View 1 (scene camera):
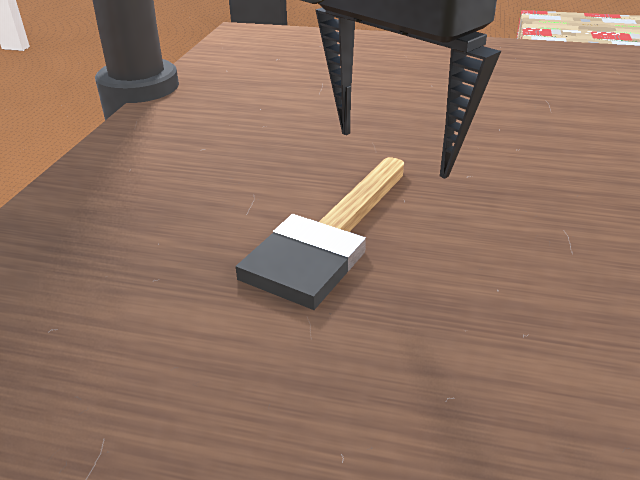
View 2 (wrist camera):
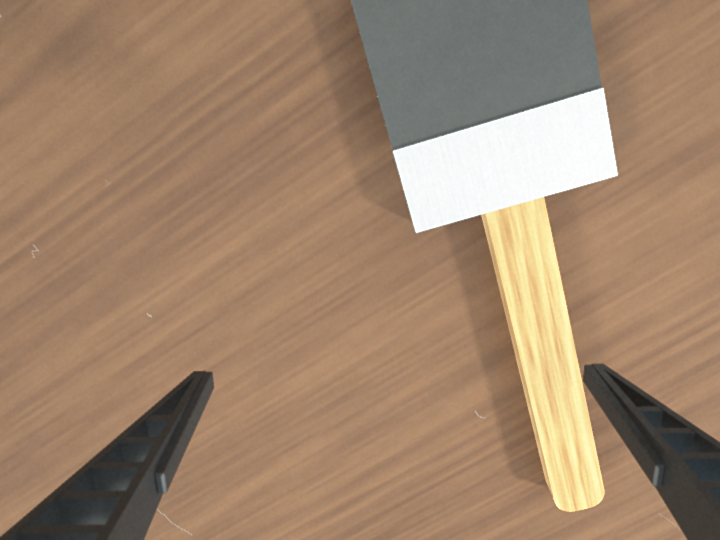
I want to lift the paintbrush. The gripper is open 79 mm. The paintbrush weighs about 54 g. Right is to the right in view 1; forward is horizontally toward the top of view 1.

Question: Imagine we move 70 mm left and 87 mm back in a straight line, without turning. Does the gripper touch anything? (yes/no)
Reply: no
